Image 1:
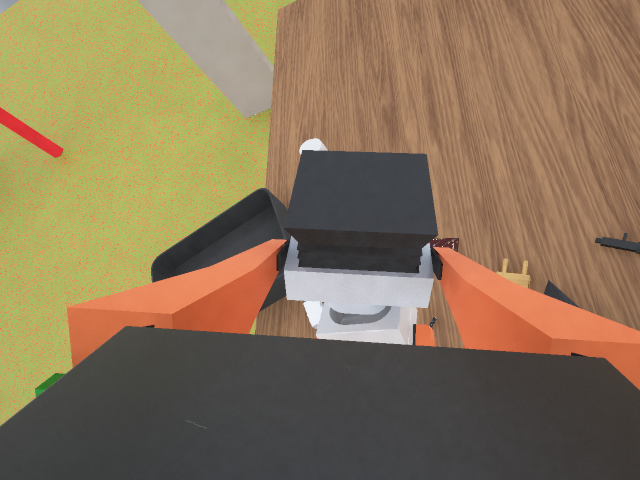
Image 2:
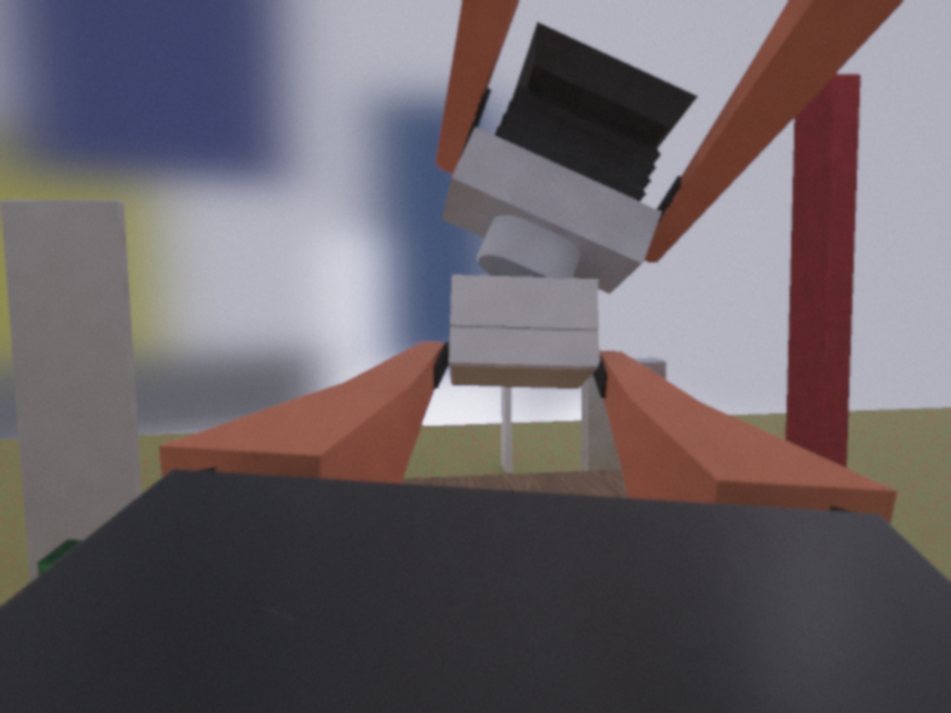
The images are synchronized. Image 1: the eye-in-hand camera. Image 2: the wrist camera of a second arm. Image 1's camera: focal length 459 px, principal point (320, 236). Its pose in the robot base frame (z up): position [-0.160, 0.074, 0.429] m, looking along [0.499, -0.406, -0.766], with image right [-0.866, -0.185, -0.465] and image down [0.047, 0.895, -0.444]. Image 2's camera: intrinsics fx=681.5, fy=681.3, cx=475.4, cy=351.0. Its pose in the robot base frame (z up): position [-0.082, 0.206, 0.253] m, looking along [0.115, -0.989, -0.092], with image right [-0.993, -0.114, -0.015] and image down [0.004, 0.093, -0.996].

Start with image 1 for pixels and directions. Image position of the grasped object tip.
(356, 299)
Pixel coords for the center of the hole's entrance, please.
(360, 306)
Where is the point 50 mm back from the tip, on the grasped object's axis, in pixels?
(360, 209)
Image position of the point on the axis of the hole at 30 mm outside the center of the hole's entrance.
(335, 259)
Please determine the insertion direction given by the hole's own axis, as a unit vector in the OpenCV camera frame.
[0.38, 0.72, 0.59]
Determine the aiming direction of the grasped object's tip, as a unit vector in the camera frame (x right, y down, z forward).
[0.02, 0.75, 0.66]
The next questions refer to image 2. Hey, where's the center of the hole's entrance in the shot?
(520, 293)
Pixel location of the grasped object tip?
(520, 277)
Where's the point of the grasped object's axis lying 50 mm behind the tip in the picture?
(580, 135)
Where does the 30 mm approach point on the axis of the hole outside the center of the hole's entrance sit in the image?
(521, 194)
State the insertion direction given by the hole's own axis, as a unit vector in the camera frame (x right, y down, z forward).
[-0.02, 0.97, -0.24]
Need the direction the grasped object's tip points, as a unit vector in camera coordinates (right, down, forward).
[-0.38, 0.88, -0.27]
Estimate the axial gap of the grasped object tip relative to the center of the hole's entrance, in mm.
4.7 mm
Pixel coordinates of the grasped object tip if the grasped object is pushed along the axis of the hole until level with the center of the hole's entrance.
(520, 293)
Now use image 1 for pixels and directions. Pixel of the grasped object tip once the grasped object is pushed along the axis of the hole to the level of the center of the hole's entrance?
(360, 306)
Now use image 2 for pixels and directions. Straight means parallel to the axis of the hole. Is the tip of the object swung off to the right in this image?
No.
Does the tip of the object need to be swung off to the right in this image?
Yes.
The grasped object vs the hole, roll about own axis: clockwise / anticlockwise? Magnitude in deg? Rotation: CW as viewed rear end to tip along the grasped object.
anticlockwise, 7 deg
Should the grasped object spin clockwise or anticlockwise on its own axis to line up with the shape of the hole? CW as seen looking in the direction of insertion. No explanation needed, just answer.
clockwise
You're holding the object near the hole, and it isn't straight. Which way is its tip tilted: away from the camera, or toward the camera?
toward
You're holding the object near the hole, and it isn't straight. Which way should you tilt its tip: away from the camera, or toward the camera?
away
